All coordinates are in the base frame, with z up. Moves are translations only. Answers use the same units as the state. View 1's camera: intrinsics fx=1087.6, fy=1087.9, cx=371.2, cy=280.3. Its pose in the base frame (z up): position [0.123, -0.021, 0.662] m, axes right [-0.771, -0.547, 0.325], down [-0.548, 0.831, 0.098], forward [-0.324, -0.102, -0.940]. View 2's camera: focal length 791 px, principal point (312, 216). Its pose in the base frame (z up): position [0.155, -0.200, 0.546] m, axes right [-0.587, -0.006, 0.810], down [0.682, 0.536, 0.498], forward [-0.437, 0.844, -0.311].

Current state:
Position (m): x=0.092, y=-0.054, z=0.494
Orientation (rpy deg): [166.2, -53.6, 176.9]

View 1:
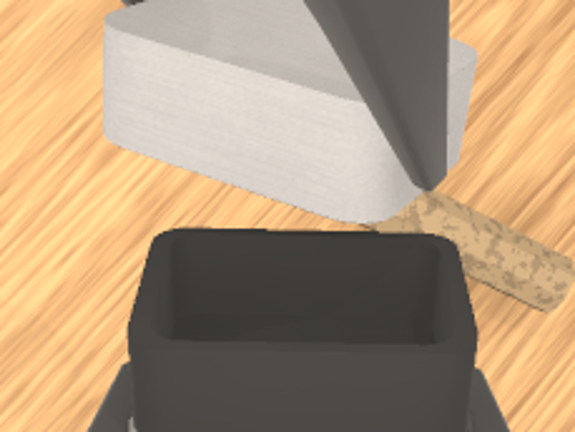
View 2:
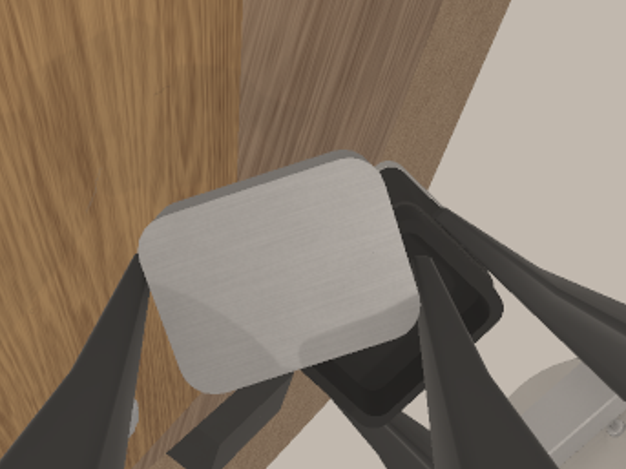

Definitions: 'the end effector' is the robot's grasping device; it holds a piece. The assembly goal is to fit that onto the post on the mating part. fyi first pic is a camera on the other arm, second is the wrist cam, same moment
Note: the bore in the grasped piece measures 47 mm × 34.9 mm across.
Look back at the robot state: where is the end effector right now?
x=0.092, y=-0.054, z=0.494
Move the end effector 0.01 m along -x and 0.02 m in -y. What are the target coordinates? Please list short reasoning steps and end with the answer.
Now at x=0.092, y=-0.054, z=0.494
Move by x=-0.010, y=-0.020, z=0.000
x: 0.092 - 0.010 = 0.082
y: -0.054 - 0.020 = -0.074
z: 0.494 + 0.000 = 0.494
Answer: x=0.082, y=-0.074, z=0.494
